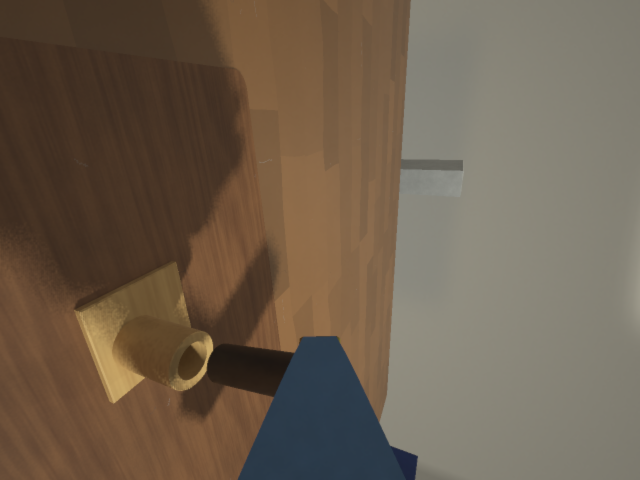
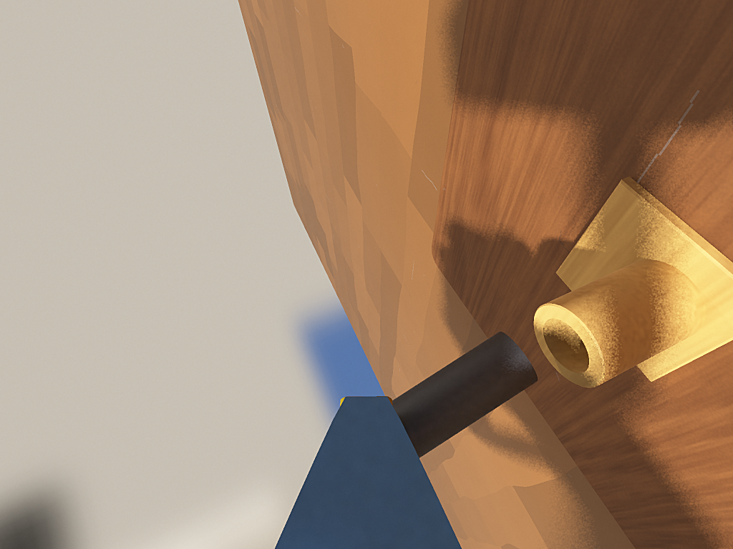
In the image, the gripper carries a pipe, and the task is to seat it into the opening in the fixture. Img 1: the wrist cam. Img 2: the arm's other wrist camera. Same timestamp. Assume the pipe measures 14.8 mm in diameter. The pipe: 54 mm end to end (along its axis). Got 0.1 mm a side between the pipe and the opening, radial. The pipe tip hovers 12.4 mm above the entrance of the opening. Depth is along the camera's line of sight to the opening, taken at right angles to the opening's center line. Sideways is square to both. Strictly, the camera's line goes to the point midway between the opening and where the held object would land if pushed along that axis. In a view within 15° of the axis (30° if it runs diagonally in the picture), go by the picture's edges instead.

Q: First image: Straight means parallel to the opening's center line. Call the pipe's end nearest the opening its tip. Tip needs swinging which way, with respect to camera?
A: Toward the camera.
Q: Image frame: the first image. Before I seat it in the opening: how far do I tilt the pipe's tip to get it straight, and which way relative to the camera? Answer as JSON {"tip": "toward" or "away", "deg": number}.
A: {"tip": "toward", "deg": 13}
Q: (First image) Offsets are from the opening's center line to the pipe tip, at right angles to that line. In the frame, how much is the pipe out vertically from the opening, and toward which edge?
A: 3 mm, toward the top edge
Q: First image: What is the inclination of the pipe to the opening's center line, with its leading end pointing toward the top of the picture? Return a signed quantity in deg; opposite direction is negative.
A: -5
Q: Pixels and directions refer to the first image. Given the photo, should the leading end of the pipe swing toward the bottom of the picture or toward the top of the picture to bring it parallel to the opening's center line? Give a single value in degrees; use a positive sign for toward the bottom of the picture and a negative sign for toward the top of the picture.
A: -5
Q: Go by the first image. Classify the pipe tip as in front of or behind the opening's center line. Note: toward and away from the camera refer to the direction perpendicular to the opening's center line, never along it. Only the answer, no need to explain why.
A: Behind
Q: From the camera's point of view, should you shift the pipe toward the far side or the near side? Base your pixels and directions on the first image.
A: The near side
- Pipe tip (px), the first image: (222, 363)
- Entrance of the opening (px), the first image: (193, 360)
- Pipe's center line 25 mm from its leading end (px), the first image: (270, 372)
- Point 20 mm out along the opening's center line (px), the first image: (233, 374)
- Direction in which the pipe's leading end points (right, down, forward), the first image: [-0.85, 0.08, 0.52]
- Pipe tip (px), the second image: (517, 356)
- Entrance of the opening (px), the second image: (564, 345)
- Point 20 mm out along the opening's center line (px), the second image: (499, 378)
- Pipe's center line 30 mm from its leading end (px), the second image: (418, 420)
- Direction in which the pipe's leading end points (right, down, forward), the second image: [0.85, -0.53, 0.03]
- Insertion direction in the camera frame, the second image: [0.91, -0.36, 0.20]
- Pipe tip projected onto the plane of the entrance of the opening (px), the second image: (556, 336)
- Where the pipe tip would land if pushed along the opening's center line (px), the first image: (198, 354)
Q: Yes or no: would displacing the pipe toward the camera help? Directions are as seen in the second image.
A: Yes
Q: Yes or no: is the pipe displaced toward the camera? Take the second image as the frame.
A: No
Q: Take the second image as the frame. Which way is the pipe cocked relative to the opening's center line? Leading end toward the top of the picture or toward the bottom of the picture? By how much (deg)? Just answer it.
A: Up, 6°
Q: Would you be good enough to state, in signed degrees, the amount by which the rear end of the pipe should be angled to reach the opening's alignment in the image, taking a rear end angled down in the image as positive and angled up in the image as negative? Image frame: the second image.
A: -6°
